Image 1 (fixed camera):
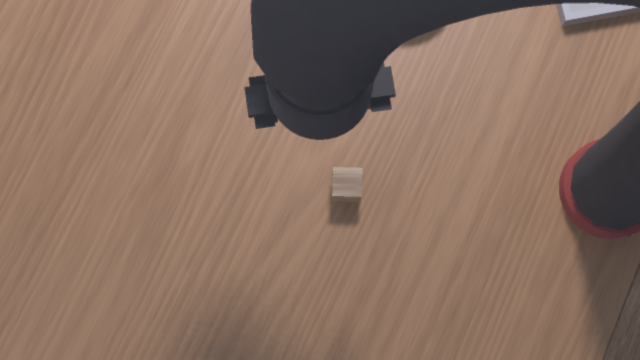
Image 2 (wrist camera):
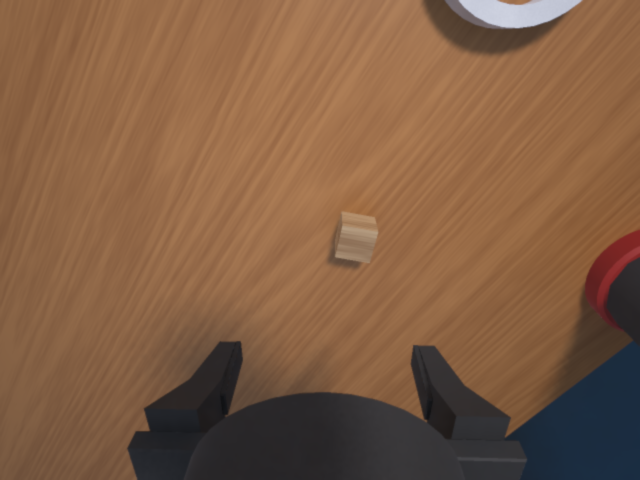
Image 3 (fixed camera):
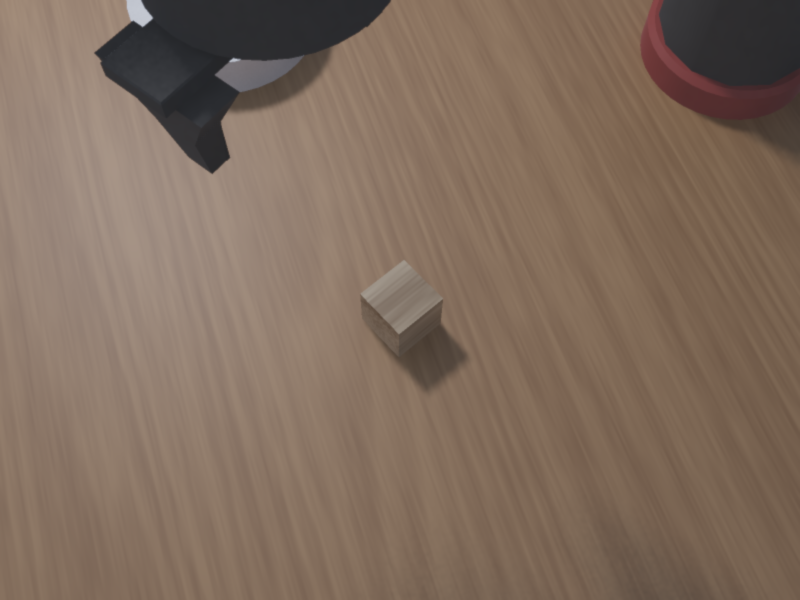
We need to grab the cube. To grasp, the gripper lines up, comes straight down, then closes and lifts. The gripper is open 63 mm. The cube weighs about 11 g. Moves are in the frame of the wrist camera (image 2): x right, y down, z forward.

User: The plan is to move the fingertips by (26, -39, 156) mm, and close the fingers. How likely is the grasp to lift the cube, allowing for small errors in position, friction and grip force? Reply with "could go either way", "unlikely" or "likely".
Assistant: likely
